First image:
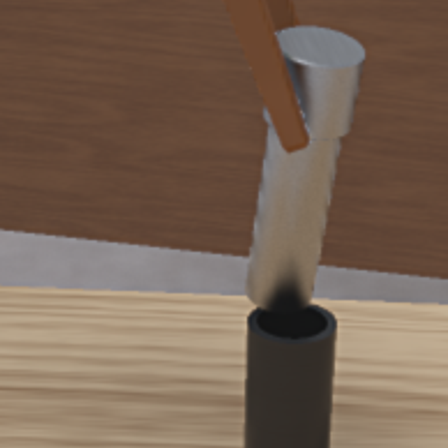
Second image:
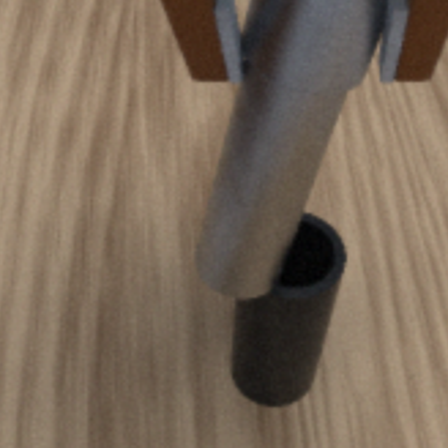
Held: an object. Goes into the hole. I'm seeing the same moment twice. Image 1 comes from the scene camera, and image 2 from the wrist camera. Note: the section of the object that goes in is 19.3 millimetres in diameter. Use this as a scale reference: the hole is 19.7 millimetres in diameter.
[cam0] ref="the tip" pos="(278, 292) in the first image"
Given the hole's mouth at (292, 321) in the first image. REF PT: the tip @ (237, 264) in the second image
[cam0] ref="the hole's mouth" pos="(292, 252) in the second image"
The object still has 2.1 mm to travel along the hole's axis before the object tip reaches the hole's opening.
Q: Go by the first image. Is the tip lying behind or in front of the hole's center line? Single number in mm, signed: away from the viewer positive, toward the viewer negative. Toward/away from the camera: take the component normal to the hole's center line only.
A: 13.2
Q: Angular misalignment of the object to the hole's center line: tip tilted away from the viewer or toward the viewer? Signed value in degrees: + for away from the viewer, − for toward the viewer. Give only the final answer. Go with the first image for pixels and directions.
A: 10
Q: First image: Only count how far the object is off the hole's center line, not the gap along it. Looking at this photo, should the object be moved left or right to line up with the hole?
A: It should be moved right.
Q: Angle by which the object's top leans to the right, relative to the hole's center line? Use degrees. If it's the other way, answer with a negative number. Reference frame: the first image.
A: 6
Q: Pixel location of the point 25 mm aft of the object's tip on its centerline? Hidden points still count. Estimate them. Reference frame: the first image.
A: (290, 219)
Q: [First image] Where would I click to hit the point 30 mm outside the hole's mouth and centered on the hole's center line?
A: (296, 221)
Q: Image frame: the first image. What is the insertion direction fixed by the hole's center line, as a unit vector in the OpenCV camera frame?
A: [-0.05, 0.91, 0.40]
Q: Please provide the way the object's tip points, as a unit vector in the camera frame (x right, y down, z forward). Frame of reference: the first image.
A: [-0.15, 0.82, 0.55]
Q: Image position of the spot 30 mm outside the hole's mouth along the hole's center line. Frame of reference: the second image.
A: (307, 164)
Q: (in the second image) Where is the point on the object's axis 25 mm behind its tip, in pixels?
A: (262, 183)
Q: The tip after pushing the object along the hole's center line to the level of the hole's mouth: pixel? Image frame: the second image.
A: (236, 269)
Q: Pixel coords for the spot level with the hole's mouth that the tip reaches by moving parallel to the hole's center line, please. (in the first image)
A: (278, 298)
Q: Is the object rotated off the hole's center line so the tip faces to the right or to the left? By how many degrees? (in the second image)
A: left, 8°
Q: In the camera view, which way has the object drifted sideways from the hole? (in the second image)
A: To the left
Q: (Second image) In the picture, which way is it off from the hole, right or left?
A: left
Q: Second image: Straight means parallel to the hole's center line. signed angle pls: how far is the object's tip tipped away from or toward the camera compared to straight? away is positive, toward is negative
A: -8°
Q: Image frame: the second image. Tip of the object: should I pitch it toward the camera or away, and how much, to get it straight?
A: Away, 8°
